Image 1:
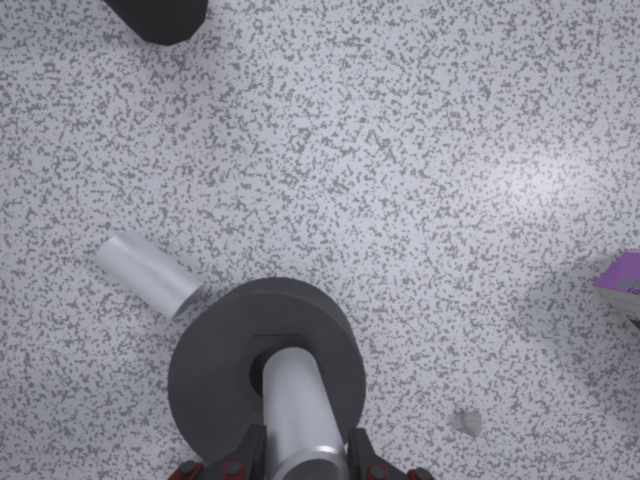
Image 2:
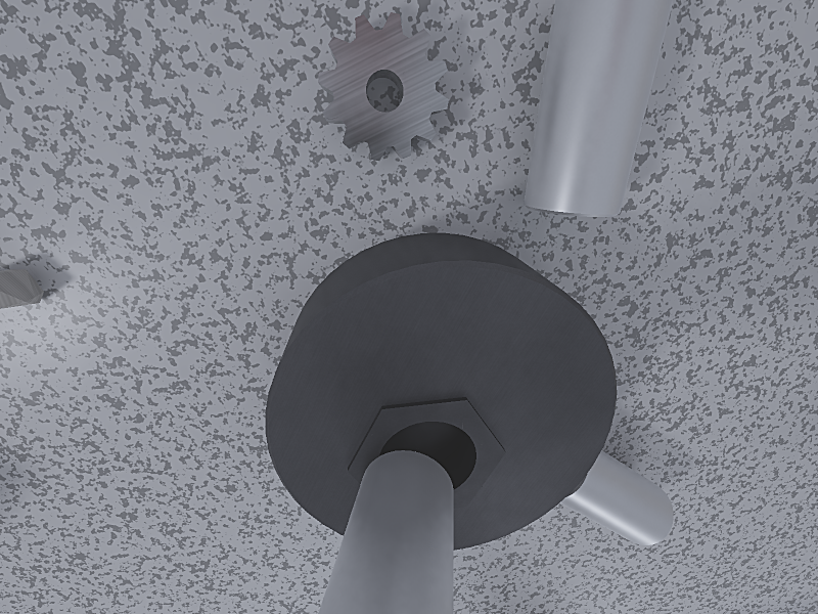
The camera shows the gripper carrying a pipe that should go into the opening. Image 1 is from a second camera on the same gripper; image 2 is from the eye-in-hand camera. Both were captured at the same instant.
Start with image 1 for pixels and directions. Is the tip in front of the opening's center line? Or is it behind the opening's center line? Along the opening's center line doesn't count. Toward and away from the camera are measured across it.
In front

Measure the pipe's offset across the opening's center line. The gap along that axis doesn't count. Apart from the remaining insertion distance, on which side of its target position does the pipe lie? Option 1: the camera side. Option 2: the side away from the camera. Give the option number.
1

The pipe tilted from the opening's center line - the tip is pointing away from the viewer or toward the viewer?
Toward

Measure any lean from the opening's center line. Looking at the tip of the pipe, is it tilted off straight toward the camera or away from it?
Toward

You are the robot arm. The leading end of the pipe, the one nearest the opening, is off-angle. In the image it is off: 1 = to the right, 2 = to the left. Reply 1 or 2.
2

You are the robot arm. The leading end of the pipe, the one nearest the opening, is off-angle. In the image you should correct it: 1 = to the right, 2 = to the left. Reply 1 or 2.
1
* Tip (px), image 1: (290, 372)
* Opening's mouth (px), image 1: (278, 375)
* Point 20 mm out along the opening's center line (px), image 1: (272, 395)
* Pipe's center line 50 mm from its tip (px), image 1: (303, 448)
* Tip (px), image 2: (407, 490)
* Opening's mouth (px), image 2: (427, 461)
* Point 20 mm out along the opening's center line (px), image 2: (437, 508)
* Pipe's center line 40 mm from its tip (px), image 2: (388, 603)
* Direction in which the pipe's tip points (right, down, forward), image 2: [0.12, -0.27, 0.96]
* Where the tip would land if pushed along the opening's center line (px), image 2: (405, 475)
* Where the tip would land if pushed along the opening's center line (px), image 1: (291, 366)

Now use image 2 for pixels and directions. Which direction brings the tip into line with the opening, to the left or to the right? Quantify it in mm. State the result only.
Right, 8.9 mm

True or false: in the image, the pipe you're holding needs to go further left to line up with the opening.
False
